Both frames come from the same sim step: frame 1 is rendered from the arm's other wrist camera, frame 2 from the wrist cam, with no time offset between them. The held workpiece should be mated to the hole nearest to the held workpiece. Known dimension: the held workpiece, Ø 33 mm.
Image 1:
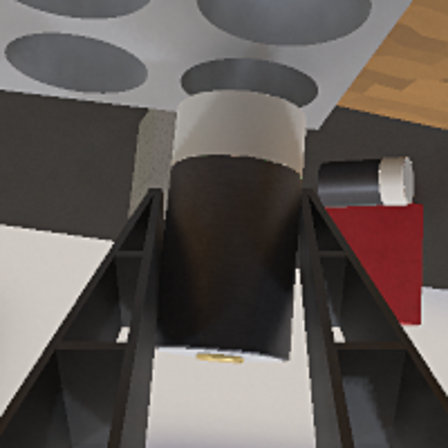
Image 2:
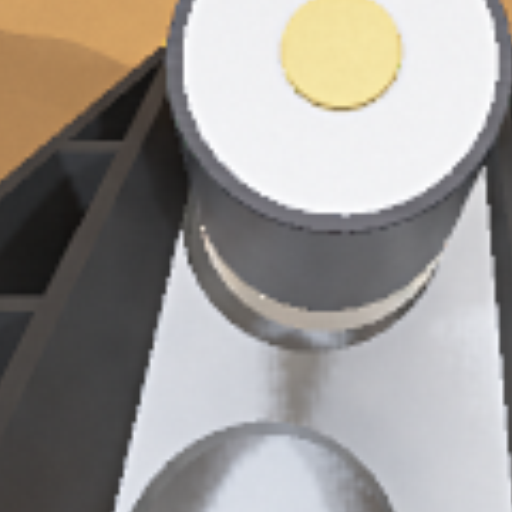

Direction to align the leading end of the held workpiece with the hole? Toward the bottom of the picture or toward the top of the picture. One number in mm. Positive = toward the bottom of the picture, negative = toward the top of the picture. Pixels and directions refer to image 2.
0.1
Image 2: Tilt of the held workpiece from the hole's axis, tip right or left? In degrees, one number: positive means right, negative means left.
0
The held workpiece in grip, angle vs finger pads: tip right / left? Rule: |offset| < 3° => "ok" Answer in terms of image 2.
left
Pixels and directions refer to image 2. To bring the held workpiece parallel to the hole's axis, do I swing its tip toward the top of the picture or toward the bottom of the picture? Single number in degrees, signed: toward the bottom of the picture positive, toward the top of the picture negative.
0
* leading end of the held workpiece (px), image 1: [241, 114]
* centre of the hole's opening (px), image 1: [249, 88]
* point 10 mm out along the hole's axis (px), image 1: [246, 124]
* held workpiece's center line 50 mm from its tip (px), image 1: [224, 309]
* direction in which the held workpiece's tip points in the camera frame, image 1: [0.09, -0.96, 0.26]
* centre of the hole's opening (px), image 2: [315, 209]
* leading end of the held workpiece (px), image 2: [326, 196]
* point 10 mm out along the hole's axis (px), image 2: [316, 192]
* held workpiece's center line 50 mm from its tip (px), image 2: [337, 86]
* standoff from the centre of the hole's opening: 7.4 mm
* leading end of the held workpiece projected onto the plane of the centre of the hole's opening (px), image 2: [325, 208]
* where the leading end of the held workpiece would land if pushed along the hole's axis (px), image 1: [244, 87]
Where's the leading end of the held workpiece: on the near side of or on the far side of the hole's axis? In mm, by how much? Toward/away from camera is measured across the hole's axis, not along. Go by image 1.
far side, 0.1 mm
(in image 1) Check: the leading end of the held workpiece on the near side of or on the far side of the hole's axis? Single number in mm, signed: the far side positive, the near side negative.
0.1
